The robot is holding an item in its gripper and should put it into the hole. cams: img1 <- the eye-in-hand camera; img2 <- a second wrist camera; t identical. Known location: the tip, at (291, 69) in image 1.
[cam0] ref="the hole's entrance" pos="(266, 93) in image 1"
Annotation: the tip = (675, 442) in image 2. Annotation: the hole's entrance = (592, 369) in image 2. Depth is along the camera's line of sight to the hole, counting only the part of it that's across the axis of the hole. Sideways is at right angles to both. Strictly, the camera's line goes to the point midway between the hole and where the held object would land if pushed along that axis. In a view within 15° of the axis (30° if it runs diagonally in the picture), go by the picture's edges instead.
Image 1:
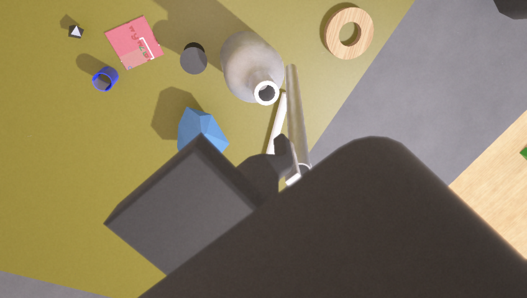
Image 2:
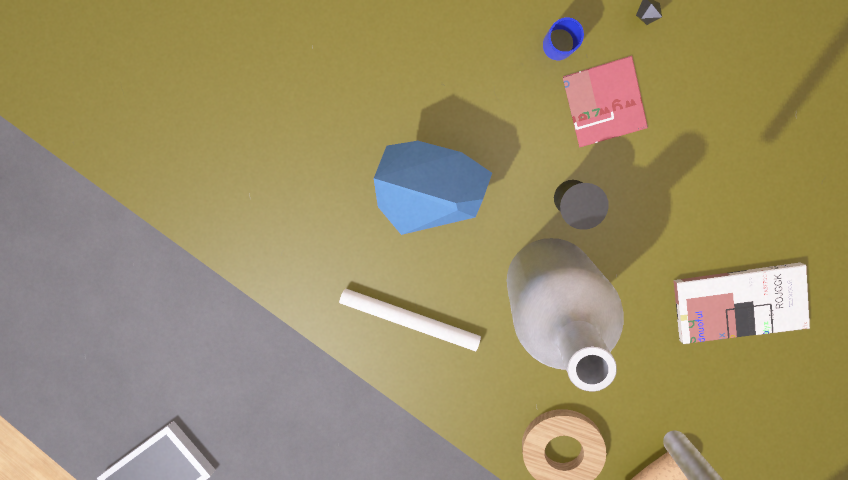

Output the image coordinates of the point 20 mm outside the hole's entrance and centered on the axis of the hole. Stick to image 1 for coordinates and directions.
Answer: (271, 101)
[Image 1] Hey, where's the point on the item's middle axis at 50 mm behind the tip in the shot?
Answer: (294, 102)
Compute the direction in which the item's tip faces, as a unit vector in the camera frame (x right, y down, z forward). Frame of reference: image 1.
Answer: [0.04, -0.54, 0.84]
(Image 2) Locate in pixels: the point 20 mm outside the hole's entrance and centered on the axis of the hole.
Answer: (603, 392)
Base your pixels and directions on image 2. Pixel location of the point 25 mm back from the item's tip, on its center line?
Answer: (697, 470)
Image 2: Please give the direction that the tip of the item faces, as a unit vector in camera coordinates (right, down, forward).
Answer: [0.19, 0.02, 0.98]
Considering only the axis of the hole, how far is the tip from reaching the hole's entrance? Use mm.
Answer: 29.9 mm
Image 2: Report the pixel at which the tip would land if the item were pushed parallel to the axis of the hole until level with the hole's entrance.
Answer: (649, 400)
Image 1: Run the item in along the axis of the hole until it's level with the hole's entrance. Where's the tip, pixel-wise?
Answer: (281, 60)
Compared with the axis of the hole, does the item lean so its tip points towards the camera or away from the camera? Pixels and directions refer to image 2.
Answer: Away
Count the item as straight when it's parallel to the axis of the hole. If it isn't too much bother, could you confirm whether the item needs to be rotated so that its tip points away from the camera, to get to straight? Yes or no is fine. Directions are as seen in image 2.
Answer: No
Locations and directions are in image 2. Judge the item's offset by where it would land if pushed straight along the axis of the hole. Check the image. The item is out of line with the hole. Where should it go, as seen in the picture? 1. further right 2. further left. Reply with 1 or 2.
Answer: 2
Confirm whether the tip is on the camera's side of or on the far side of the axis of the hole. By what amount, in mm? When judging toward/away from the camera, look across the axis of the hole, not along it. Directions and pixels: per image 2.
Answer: Far side, 22.3 mm
